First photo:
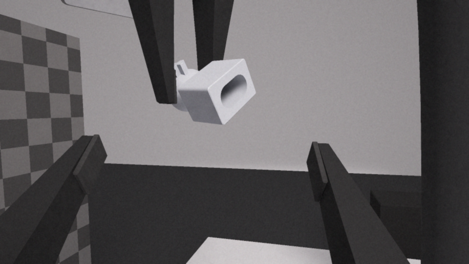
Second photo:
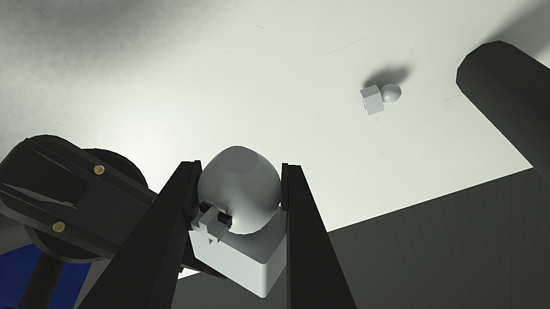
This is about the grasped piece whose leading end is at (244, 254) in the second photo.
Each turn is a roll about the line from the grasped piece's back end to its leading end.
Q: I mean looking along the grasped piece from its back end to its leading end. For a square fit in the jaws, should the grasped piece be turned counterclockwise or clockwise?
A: counterclockwise

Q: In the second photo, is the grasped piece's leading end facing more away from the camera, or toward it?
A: away

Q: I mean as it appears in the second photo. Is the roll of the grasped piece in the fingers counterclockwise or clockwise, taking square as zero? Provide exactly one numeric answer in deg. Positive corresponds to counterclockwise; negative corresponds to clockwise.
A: -30

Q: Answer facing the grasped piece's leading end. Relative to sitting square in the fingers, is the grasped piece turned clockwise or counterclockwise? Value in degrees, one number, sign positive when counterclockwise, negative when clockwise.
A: 30

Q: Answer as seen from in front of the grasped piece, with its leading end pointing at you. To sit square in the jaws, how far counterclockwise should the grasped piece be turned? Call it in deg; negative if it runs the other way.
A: -30
